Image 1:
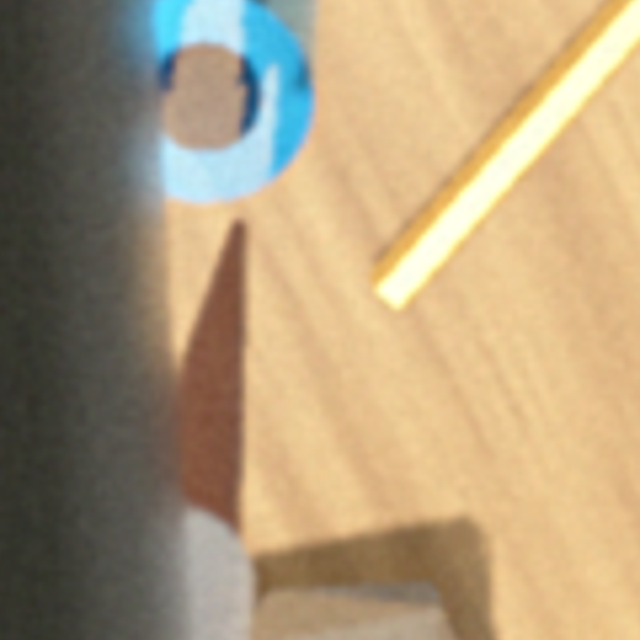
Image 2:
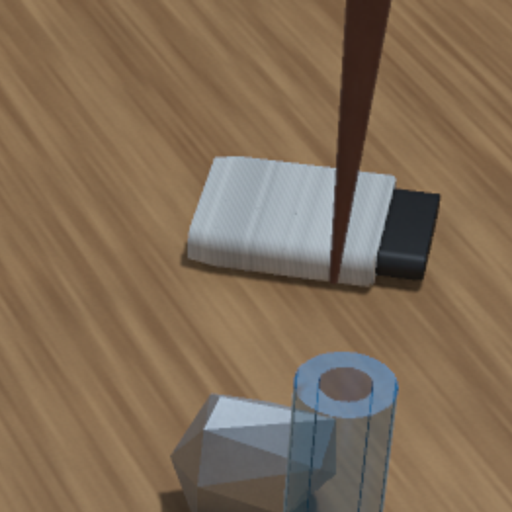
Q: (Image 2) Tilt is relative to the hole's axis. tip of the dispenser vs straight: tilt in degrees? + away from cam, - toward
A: +3°
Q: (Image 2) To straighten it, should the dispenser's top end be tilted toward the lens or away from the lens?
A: Away from the lens, 3 degrees.
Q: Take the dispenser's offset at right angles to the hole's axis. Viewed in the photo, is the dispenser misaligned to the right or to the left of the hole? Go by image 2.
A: Left
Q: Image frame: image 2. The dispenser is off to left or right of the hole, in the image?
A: Left
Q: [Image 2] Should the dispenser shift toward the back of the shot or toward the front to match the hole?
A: Toward the front
